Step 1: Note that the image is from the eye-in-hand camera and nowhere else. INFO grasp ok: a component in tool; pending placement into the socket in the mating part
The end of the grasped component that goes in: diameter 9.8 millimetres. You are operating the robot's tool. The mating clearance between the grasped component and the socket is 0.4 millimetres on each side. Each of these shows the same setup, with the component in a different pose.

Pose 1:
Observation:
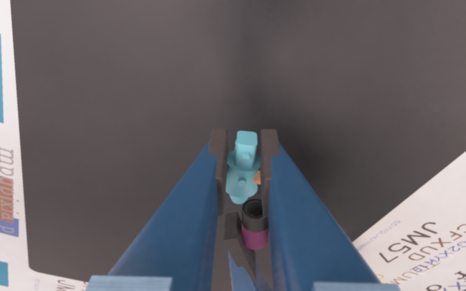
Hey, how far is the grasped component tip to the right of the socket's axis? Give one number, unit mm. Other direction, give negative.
-9
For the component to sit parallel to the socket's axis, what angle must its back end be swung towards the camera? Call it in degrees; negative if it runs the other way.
0.6
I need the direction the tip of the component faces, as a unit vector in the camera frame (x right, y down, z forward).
[-0.09, 0.84, 0.54]

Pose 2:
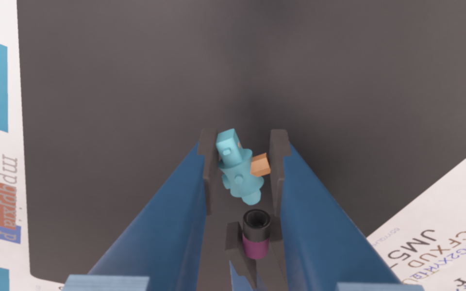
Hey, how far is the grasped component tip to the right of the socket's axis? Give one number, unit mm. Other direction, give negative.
-2
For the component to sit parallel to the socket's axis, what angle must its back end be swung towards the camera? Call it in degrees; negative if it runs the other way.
7.2
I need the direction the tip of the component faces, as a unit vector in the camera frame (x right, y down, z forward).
[0.38, 0.85, 0.36]

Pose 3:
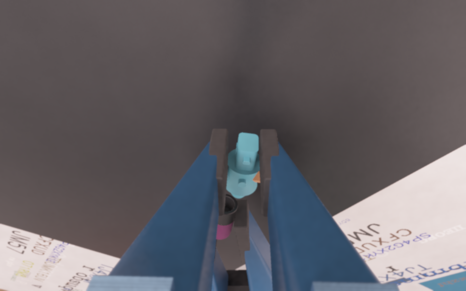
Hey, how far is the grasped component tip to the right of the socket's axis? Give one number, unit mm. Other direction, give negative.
6
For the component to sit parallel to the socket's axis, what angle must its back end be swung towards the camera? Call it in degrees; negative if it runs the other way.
-4.8
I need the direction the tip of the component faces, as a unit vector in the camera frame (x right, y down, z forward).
[-0.11, 0.72, 0.68]

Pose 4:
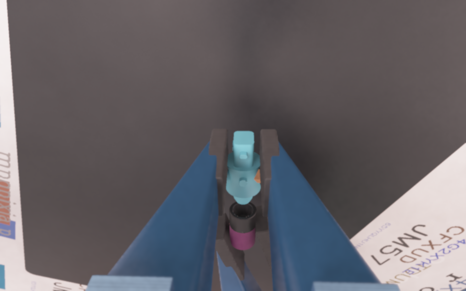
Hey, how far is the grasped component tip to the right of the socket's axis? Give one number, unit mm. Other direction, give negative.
0
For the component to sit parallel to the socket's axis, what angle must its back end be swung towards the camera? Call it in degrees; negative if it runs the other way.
0.0
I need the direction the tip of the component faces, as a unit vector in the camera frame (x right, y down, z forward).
[0.01, 0.85, 0.53]

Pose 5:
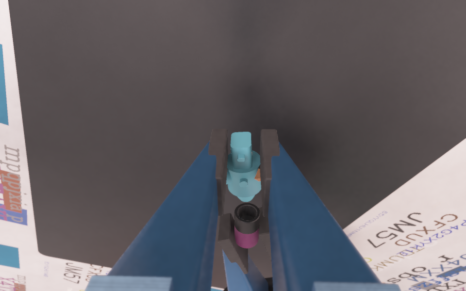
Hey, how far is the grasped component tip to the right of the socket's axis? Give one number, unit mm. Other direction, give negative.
-1
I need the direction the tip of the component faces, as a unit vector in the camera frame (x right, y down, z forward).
[0.09, 0.79, 0.60]

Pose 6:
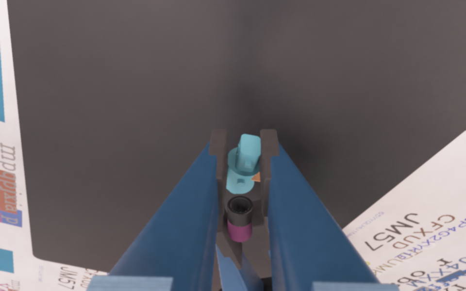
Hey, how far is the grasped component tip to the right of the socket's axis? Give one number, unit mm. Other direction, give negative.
-3
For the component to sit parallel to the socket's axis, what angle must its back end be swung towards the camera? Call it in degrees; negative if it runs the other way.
-14.9
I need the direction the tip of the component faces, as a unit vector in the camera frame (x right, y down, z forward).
[-0.19, 0.63, 0.76]

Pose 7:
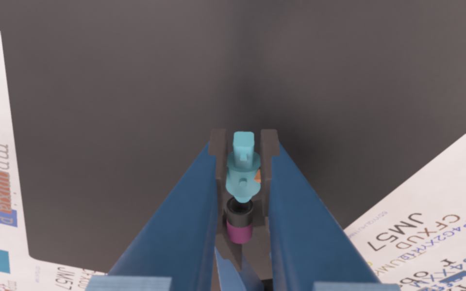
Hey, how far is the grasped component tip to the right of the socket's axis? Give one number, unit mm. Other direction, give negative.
2
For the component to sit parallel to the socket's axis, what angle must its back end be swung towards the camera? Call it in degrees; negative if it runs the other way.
0.0
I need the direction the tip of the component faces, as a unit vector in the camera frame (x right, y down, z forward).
[0.01, 0.81, 0.58]
